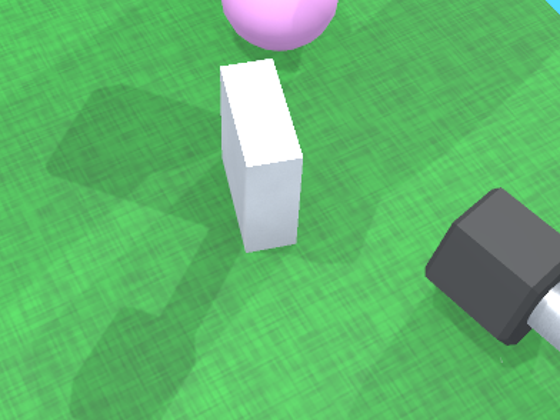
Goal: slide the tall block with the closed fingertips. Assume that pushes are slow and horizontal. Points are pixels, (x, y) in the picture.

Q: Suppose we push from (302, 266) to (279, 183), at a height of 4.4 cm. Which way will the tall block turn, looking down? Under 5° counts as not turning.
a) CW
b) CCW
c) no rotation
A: c
